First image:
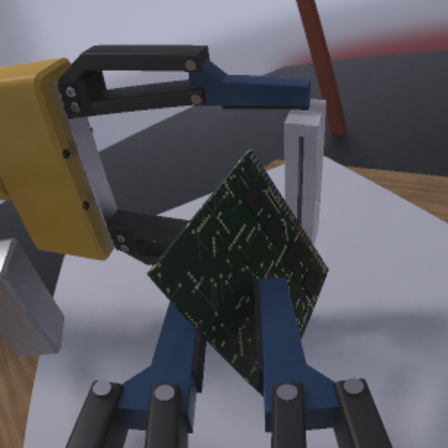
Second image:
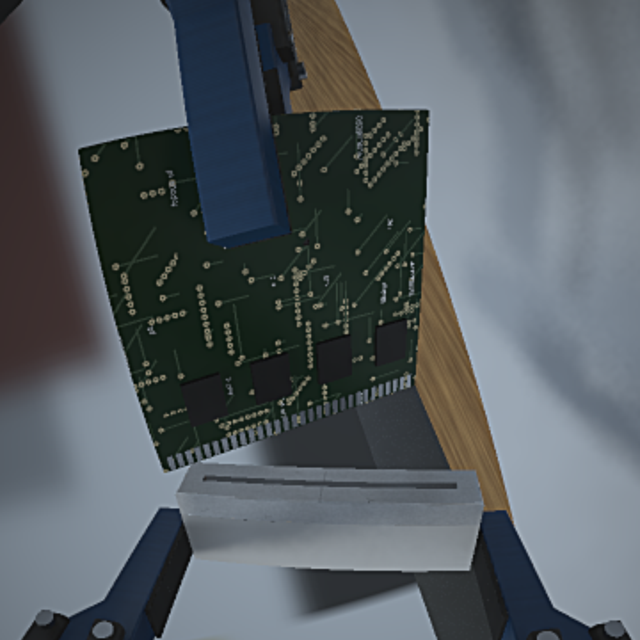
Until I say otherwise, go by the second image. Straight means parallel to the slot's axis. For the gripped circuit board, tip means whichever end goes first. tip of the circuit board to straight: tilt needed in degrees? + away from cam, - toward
-8°
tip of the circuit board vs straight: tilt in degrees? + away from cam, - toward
+8°
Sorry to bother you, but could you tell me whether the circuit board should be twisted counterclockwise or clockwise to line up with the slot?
Clockwise
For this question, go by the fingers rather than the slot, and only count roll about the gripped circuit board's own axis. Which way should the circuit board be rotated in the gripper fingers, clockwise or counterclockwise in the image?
Clockwise
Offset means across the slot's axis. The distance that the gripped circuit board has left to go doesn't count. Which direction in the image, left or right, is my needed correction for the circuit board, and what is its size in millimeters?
Right, 6.0 mm
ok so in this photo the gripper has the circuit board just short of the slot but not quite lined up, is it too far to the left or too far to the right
too far to the left
